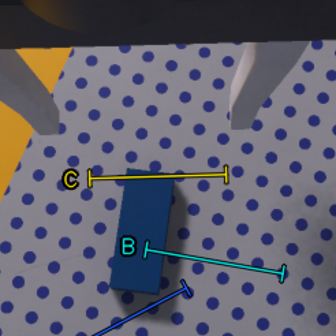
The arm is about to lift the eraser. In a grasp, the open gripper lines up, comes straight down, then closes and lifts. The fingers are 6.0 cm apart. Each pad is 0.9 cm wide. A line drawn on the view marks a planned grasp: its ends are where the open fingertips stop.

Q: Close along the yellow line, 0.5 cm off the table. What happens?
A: It's held firmly, and lifts cleanly.
